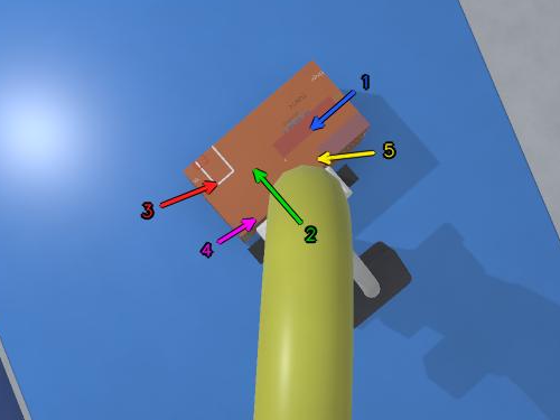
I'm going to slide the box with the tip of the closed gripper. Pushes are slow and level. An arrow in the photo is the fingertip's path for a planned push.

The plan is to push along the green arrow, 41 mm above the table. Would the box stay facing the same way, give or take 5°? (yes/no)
no
